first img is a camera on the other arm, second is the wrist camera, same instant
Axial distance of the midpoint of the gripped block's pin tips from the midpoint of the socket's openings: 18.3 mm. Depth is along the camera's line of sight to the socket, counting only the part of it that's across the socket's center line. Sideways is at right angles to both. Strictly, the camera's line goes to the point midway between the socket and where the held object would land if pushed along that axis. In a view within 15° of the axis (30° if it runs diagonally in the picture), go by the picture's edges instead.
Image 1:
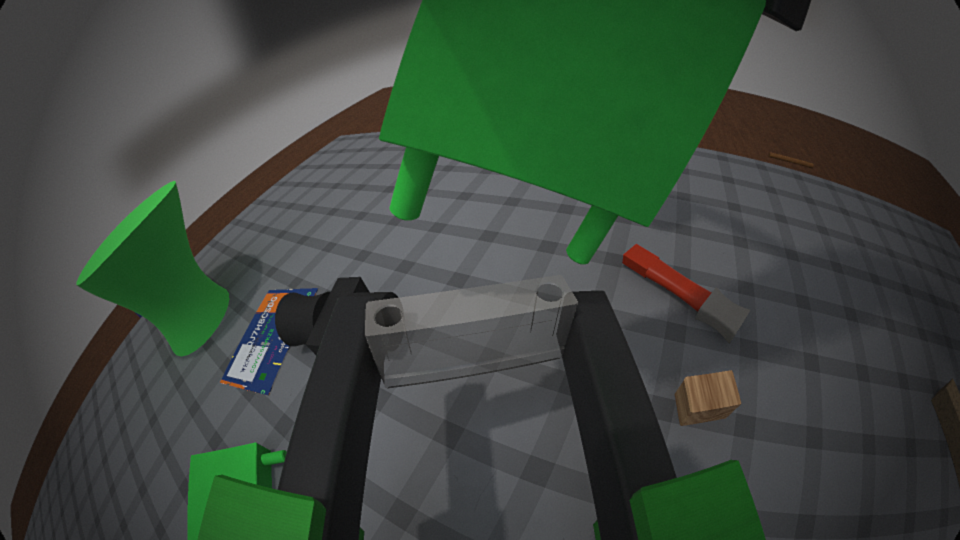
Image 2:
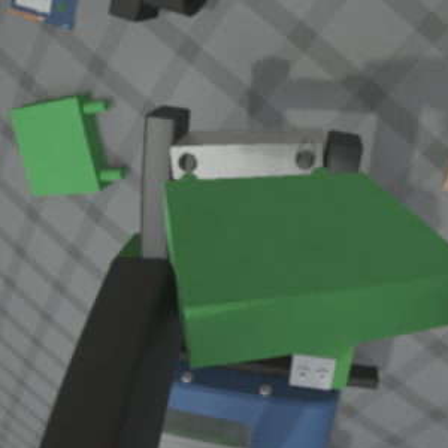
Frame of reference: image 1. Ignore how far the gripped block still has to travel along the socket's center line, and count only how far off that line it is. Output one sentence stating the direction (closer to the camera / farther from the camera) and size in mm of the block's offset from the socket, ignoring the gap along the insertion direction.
The block is 1.6 mm farther from the camera.
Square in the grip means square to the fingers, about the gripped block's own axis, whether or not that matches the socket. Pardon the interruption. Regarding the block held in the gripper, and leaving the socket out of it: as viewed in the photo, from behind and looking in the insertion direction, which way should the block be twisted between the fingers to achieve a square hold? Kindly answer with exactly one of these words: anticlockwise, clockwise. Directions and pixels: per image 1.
anticlockwise
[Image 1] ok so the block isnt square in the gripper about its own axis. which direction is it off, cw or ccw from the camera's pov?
cw
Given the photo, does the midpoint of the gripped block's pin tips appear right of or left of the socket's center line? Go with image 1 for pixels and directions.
right
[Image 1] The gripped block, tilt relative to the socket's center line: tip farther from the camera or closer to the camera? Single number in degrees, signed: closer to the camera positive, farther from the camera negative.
3
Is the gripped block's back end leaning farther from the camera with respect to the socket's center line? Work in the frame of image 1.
yes
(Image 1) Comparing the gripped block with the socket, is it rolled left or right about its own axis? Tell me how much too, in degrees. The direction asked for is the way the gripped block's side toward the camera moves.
left, 5°
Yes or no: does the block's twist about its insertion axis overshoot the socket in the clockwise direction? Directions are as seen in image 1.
Yes
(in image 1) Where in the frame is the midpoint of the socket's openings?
[471, 303]
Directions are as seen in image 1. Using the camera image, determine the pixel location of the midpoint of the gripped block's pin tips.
[498, 236]
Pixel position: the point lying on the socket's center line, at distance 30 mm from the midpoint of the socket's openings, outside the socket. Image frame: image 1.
[469, 189]
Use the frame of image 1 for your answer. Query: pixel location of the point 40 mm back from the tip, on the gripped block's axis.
[582, 56]
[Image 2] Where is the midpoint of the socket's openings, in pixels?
[245, 161]
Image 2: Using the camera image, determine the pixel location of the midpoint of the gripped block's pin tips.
[255, 178]
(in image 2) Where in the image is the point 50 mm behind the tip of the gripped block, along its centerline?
[305, 256]
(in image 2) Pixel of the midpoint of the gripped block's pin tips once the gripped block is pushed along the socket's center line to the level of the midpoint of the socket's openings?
[262, 160]
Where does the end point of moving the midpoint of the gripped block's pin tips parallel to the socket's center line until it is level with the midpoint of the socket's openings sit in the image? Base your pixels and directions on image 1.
[495, 299]
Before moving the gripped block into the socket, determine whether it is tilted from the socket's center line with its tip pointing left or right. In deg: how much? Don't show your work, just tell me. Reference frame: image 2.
left, 19°
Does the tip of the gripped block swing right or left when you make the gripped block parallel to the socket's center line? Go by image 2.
right
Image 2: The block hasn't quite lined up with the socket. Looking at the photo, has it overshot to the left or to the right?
It has overshot to the right.
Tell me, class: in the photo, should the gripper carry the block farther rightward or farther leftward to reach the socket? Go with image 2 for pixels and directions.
It should carry it farther leftward.
